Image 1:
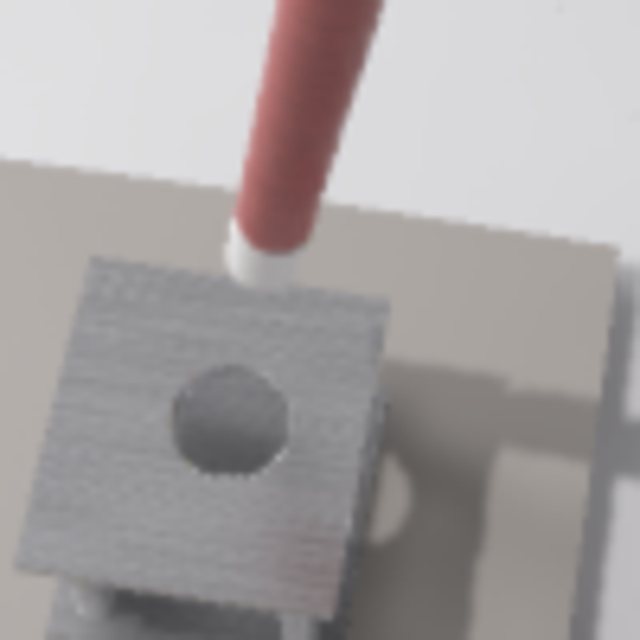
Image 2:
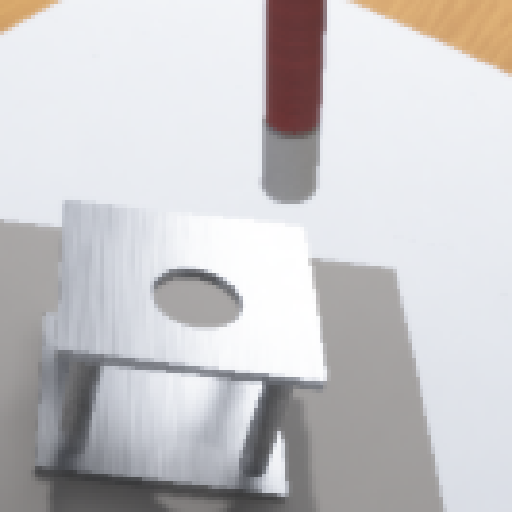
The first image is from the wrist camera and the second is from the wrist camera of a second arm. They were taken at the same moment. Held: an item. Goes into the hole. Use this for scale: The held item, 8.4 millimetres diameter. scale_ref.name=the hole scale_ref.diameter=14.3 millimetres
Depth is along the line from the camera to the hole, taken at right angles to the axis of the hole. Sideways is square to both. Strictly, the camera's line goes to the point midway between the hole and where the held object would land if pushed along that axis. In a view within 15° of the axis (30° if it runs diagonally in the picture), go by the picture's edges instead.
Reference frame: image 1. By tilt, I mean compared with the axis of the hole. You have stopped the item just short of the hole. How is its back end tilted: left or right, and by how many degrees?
Right, 5°
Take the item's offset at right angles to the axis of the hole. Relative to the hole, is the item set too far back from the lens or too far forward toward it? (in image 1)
Too far back from the lens, 7.7 mm.
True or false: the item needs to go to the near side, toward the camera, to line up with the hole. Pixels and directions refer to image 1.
True
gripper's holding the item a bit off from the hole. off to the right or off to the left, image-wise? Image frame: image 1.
to the right
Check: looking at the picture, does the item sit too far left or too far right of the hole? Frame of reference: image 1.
Too far right
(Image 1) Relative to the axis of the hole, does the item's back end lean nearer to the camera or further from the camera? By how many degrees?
Nearer, 13°
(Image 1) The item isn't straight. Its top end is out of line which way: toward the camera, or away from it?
toward
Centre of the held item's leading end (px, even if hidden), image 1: (264,258)
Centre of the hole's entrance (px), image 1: (232,421)
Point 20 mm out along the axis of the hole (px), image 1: (221,345)
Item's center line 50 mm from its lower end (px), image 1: (308,84)
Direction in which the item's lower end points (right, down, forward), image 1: [-0.23, 0.16, 0.96]
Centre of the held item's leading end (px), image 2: (288,189)
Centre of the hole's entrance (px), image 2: (197,297)
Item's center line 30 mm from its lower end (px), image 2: (295,25)
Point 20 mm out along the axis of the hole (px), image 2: (221,194)
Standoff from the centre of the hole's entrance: 24.6 mm
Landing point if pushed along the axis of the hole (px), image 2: (254,318)
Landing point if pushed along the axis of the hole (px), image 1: (273,358)
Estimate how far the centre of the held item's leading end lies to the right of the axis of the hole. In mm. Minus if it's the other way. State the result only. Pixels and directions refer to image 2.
9.5
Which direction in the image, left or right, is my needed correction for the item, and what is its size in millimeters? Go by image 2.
Left, 9.5 mm
